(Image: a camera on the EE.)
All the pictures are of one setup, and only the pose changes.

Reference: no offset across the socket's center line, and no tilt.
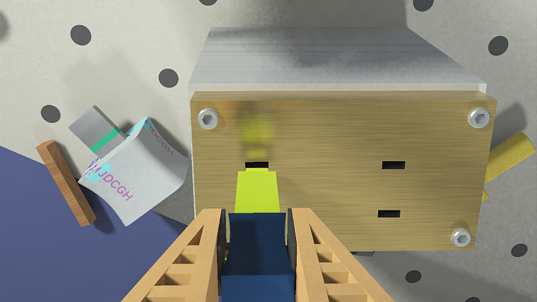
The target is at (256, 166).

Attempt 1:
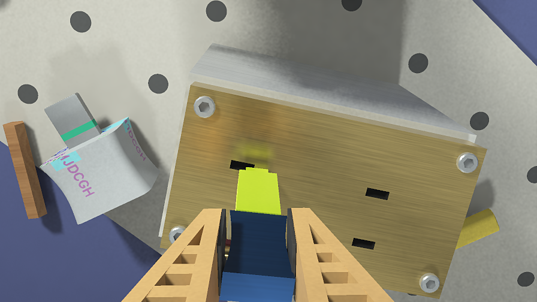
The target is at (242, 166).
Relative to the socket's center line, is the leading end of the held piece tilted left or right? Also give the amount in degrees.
right, 1.3°

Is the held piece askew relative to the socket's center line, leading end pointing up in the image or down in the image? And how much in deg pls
up, 6.9°

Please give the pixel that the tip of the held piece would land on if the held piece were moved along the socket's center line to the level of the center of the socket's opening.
(256, 171)

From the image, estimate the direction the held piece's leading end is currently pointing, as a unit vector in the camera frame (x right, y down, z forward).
[-0.02, -0.33, 0.94]

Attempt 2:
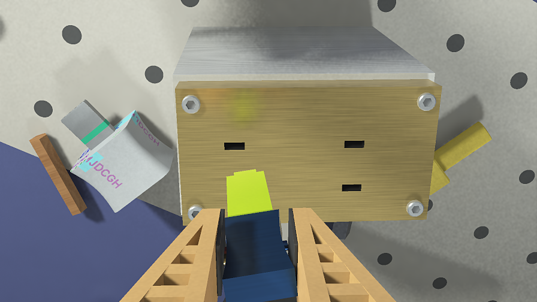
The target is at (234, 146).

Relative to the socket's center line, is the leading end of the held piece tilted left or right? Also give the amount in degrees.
left, 2.0°

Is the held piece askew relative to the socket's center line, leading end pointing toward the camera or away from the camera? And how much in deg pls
away, 0.6°

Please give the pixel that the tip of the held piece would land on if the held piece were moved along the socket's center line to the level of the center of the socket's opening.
(244, 145)

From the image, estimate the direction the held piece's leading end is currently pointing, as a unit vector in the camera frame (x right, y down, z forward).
[-0.09, -0.32, 0.94]

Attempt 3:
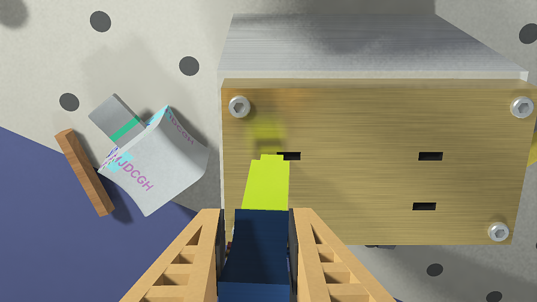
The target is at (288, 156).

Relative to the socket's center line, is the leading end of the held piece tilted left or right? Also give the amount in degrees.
right, 4.7°

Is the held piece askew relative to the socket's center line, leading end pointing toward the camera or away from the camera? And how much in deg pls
toward, 4.5°

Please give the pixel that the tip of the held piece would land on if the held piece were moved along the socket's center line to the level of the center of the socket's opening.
(272, 157)

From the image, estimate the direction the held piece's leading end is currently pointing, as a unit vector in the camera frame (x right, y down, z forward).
[0.07, -0.43, 0.90]

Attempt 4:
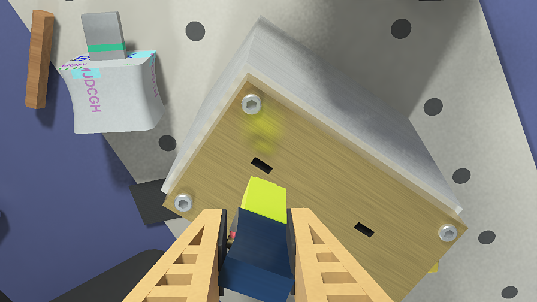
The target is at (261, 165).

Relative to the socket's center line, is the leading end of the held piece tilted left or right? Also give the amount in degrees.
right, 2.3°

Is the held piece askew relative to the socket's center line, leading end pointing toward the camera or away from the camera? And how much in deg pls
away, 6.1°

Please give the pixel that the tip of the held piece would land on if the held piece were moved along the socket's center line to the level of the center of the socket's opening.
(265, 167)

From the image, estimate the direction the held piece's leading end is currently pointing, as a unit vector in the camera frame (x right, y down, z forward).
[0.03, -0.25, 0.97]

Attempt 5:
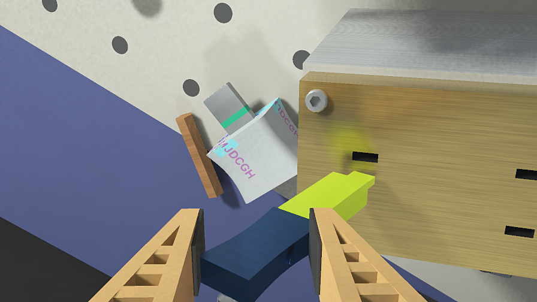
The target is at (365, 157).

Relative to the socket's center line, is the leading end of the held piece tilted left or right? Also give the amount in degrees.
right, 19.3°

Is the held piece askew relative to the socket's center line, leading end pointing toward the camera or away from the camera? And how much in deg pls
toward, 6.1°

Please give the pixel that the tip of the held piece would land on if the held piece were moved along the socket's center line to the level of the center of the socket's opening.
(365, 175)

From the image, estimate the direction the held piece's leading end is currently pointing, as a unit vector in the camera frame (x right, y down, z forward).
[0.61, -0.30, 0.73]

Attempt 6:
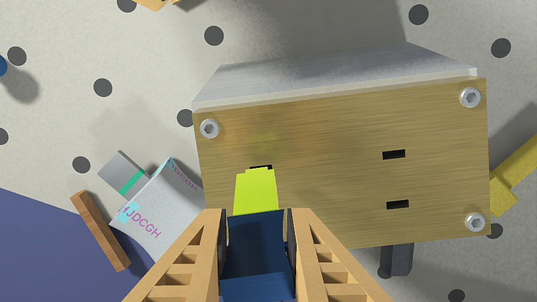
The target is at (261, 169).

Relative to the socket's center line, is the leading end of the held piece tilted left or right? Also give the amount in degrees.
left, 3.0°

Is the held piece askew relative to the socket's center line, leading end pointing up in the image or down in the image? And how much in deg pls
up, 7.3°

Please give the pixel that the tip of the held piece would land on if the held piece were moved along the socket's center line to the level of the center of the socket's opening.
(258, 163)

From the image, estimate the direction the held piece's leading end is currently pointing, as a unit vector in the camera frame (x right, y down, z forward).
[-0.02, -0.33, 0.94]

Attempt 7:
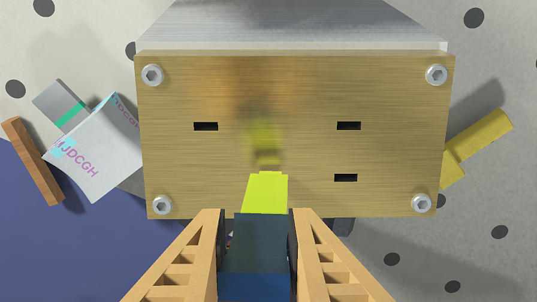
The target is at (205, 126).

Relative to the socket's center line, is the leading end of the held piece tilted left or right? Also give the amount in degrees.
right, 4.8°

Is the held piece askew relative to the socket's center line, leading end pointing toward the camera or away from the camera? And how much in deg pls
away, 0.9°

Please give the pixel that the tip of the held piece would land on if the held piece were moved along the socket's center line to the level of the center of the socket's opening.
(270, 170)

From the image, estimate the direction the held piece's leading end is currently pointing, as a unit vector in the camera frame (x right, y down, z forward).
[0.06, -0.31, 0.95]
